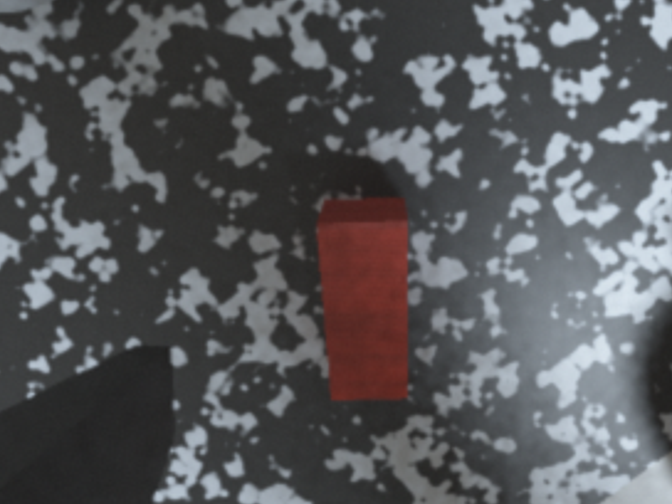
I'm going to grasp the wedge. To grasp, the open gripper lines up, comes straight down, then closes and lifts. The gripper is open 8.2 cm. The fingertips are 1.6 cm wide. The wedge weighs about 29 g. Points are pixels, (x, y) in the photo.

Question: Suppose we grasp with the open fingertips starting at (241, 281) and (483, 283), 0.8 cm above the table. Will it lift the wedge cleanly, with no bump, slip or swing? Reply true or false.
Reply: true
